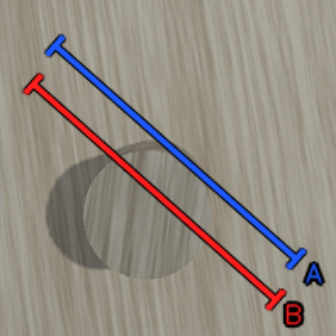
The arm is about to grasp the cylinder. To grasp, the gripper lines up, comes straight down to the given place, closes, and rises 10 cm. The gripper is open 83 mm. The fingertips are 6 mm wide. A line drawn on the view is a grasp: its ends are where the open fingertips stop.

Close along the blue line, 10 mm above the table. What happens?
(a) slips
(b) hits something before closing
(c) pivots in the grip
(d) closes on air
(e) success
a
